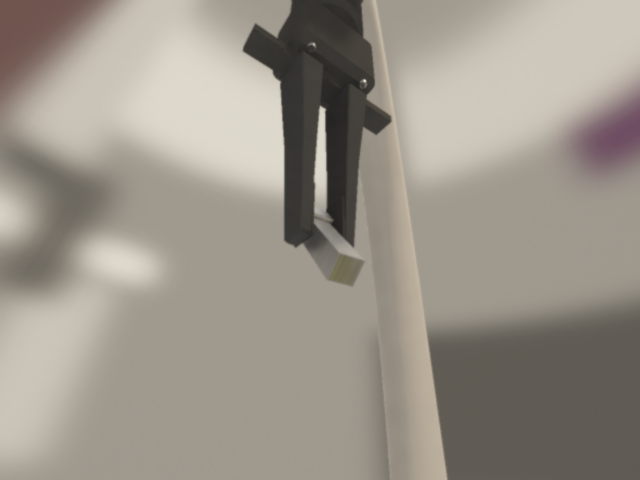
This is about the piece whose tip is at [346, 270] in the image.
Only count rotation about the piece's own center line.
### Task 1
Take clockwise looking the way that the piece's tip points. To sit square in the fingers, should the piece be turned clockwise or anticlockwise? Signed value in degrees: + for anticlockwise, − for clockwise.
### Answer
4
